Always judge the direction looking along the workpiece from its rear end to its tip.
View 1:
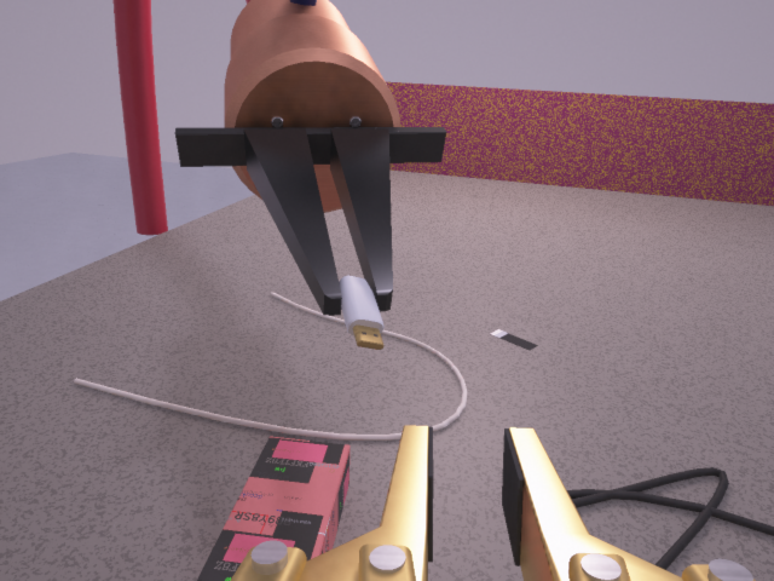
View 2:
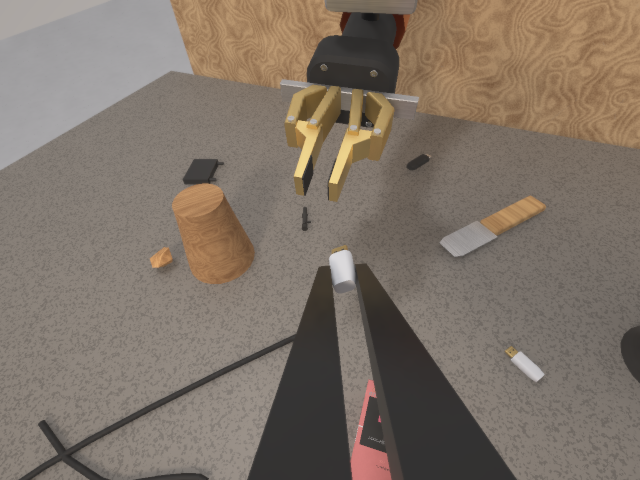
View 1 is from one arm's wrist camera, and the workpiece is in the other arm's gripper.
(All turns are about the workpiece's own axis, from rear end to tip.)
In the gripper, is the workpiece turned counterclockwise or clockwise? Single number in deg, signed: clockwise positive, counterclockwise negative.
-19

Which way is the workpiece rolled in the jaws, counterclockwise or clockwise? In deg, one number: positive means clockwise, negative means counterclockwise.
-19

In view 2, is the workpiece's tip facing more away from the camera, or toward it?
Away
